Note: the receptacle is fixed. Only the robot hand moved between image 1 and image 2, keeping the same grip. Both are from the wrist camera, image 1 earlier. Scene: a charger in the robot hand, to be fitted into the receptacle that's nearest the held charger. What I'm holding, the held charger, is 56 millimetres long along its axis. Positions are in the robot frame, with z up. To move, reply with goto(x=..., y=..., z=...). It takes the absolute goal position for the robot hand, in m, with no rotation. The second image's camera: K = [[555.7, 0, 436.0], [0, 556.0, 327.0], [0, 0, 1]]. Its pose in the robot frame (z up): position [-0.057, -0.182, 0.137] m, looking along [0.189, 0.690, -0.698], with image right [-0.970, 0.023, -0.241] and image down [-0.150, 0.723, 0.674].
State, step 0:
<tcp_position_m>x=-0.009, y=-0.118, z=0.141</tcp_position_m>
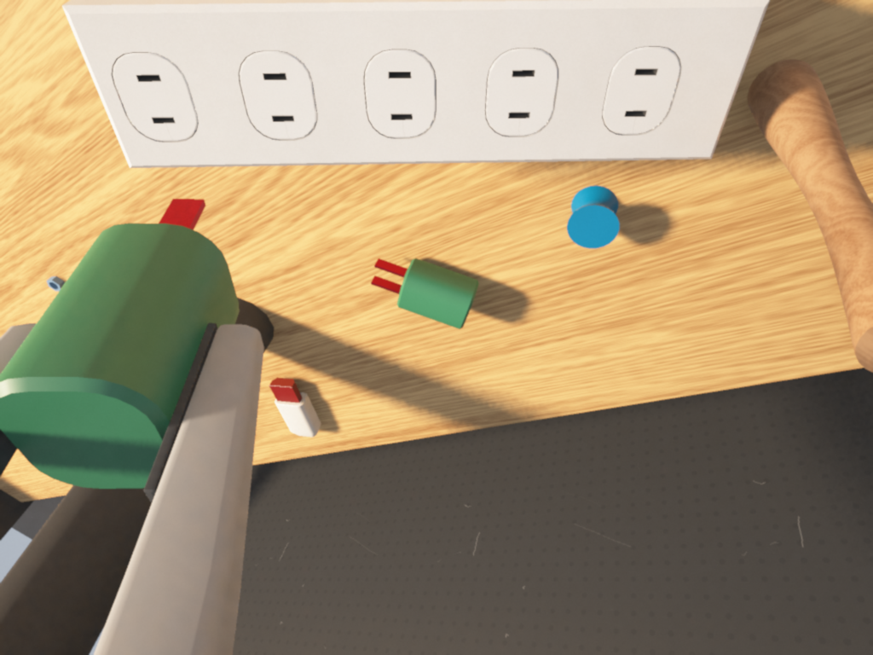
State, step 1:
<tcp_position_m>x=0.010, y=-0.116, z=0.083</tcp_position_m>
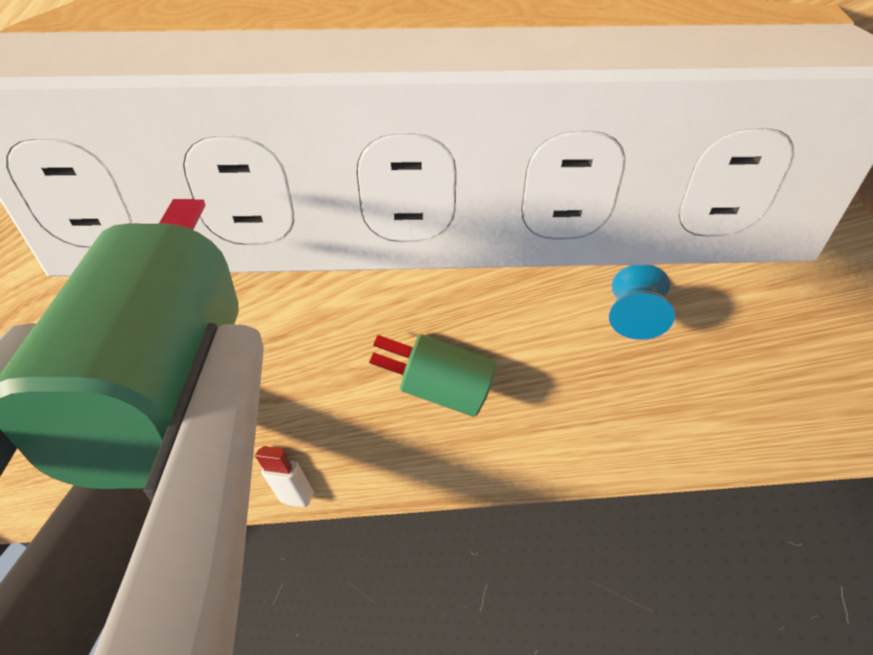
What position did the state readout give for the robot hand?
x=0.010, y=-0.116, z=0.083

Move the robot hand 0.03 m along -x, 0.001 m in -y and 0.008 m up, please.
goto(x=-0.020, y=-0.117, z=0.091)

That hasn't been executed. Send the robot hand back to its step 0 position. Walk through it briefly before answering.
Now at x=0.010, y=-0.116, z=0.083
Move by x=-0.019, y=-0.002, z=0.058
x: 0.010 - 0.019 = -0.009
y: -0.116 - 0.002 = -0.118
z: 0.083 + 0.058 = 0.141
Final answer: goto(x=-0.009, y=-0.118, z=0.141)
